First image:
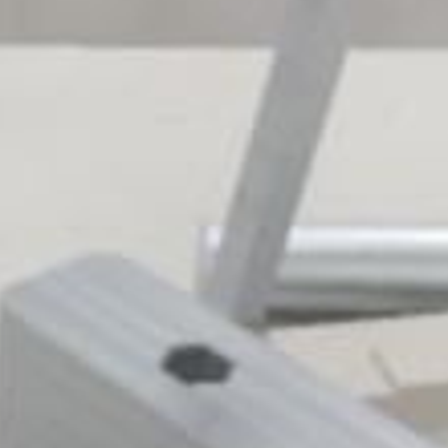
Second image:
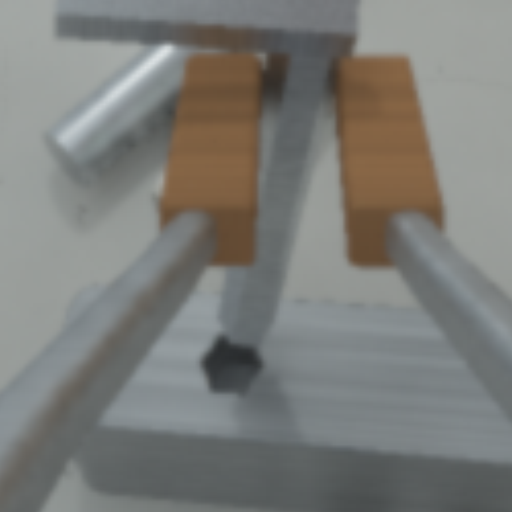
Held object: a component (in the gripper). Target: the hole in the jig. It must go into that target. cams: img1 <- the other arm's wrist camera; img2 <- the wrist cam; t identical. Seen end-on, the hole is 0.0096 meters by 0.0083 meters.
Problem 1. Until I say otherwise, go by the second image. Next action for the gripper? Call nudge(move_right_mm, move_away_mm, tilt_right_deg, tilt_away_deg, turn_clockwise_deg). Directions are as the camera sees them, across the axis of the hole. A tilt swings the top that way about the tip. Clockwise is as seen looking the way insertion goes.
nudge(-3.4, -1.4, -10, 4, 6)
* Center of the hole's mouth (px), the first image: [196, 363]
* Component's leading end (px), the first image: [234, 302]
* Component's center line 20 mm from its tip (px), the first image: [275, 168]
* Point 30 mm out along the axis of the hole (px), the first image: [222, 143]
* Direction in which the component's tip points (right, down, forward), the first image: [-0.17, 0.66, 0.74]
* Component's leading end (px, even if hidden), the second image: [245, 321]
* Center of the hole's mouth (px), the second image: [231, 362]
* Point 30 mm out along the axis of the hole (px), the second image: [210, 269]
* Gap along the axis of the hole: 9.2 mm
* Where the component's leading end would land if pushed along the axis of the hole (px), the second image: [250, 347]
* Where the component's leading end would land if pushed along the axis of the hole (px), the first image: [226, 366]
